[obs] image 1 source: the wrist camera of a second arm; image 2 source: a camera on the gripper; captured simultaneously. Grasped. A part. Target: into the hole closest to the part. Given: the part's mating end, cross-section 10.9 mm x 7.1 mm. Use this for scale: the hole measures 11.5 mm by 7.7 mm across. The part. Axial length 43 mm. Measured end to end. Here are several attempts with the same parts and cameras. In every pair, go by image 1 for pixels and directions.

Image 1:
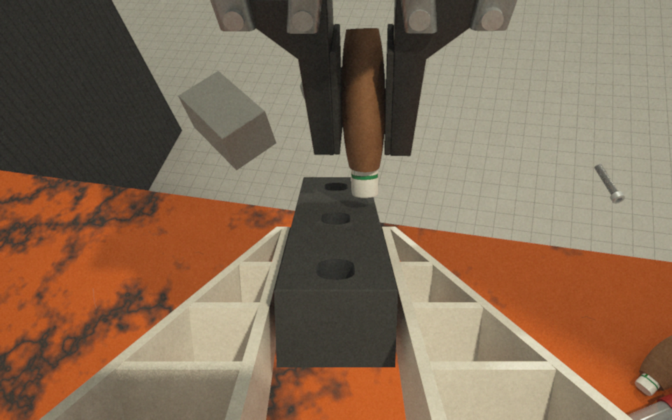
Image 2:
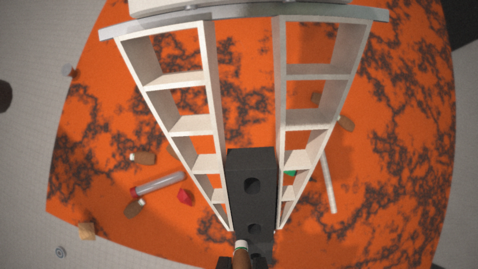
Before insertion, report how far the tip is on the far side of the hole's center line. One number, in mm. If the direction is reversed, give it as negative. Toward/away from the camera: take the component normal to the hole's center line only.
9.5
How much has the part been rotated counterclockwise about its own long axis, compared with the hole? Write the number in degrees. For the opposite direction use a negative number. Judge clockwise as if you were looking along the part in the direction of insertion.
1.0

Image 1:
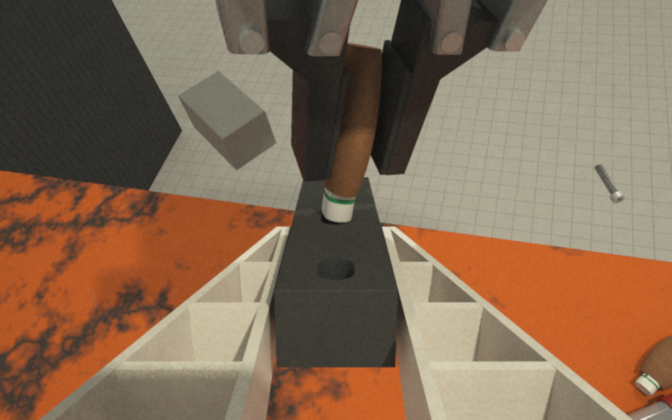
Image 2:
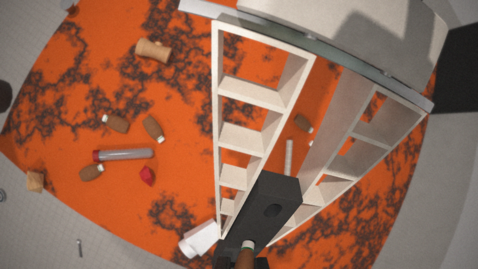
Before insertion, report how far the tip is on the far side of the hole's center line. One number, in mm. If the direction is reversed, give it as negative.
0.0
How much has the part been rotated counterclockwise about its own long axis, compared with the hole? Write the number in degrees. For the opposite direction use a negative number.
12.1

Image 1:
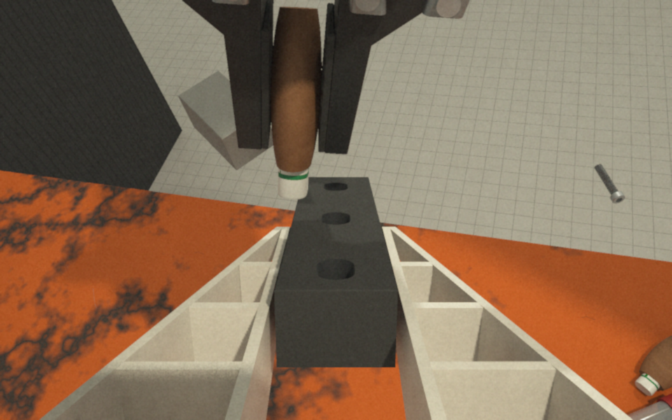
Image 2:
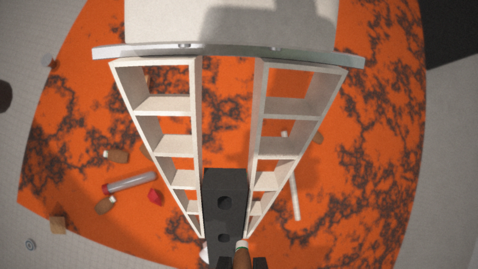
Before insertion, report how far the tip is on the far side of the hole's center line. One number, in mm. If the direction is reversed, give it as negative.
-6.0
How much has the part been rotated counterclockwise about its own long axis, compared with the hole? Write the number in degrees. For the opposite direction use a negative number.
-0.8

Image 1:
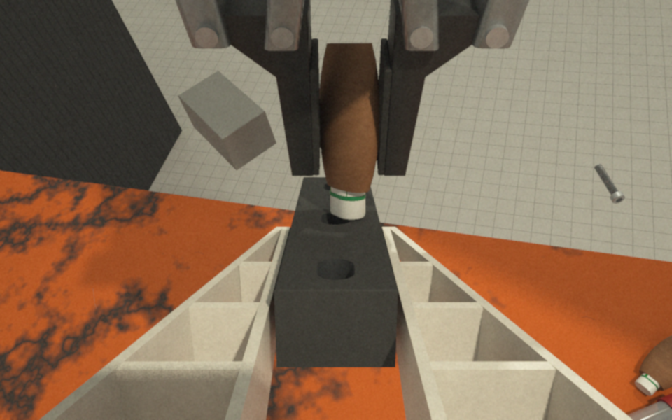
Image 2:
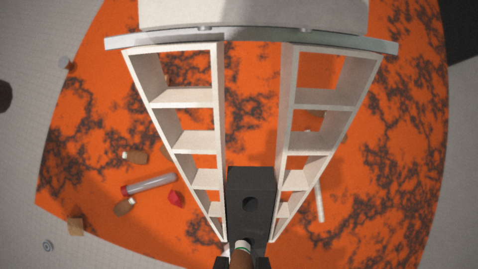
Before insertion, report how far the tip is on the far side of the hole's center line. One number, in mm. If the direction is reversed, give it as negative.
0.8
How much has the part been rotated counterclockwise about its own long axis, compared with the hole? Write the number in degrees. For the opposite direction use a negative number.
30.8
